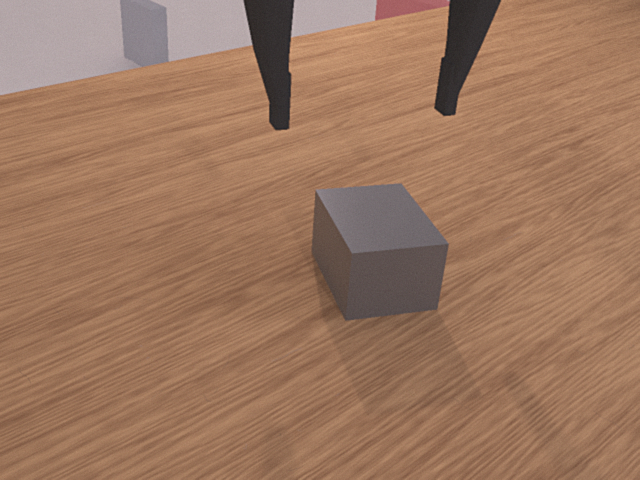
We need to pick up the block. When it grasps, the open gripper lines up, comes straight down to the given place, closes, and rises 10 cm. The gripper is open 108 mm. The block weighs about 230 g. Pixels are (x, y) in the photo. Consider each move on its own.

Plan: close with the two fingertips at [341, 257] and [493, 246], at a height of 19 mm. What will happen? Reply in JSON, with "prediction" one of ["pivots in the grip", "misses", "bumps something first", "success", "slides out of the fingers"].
{"prediction": "bumps something first"}

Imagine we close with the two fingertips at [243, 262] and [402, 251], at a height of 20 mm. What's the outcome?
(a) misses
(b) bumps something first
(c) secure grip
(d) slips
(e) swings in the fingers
b

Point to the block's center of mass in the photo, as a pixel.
[374, 248]

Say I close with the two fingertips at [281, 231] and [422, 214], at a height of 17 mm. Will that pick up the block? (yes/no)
no

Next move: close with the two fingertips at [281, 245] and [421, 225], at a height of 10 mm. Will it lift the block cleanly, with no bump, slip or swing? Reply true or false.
true

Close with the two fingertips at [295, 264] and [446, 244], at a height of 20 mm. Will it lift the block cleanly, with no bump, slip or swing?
Yes.

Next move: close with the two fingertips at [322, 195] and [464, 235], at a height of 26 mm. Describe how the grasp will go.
It slips out as the fingers close.

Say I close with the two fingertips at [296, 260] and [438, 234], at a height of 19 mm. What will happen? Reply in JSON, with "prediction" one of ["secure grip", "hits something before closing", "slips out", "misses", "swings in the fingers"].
{"prediction": "secure grip"}

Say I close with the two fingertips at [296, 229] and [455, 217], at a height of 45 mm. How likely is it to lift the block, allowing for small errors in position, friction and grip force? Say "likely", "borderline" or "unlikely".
likely

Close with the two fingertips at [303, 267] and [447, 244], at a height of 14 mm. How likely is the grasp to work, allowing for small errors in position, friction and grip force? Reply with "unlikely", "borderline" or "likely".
likely
